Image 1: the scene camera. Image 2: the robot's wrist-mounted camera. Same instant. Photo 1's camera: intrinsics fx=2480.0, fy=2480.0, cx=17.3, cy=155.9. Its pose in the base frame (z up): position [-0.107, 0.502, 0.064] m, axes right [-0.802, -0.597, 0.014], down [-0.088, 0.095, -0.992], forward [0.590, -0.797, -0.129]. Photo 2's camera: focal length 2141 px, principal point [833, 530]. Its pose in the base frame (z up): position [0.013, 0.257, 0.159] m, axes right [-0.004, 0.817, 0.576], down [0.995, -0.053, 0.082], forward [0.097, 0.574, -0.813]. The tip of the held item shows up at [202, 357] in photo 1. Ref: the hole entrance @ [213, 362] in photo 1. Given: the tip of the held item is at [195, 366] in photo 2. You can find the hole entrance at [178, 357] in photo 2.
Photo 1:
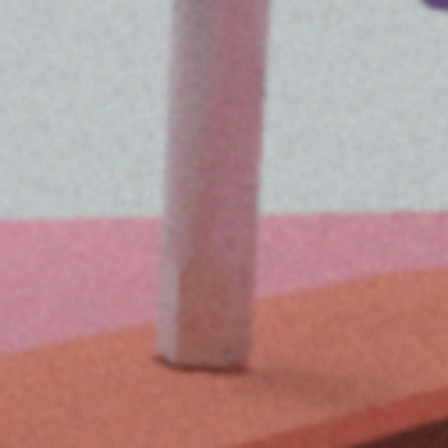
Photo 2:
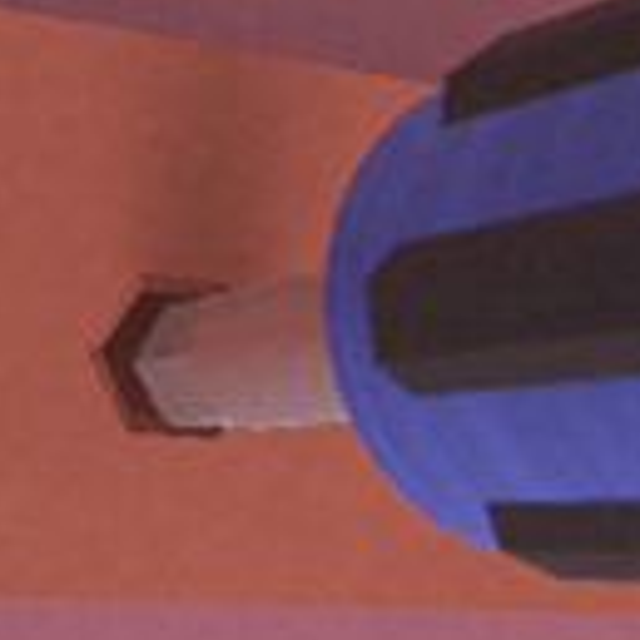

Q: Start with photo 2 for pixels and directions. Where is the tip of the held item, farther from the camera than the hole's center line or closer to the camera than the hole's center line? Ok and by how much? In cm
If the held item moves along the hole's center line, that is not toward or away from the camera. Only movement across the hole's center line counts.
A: 0.10 cm farther

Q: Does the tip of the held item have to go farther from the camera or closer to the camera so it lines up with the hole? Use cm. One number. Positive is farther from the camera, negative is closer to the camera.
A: -0.10

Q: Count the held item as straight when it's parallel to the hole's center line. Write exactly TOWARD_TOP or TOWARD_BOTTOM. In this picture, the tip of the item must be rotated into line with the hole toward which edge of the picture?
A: TOWARD_TOP

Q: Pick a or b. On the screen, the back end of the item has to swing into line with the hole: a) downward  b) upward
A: a

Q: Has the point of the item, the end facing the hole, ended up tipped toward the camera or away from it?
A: Toward the camera

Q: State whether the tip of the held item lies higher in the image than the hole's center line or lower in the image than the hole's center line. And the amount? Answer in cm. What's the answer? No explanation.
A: 0.06 cm lower
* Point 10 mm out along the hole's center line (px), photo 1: [216, 258]
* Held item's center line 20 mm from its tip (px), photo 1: [213, 152]
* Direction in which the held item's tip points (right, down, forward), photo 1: [-0.03, 0.97, 0.23]
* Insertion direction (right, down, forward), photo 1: [-0.01, 0.99, 0.13]
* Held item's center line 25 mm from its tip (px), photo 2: [366, 341]
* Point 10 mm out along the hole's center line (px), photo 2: [229, 359]
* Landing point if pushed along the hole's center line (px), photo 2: [192, 366]
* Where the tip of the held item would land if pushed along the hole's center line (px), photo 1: [202, 362]

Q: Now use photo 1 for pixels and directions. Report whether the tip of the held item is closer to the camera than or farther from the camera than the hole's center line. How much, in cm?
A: 0.05 cm closer
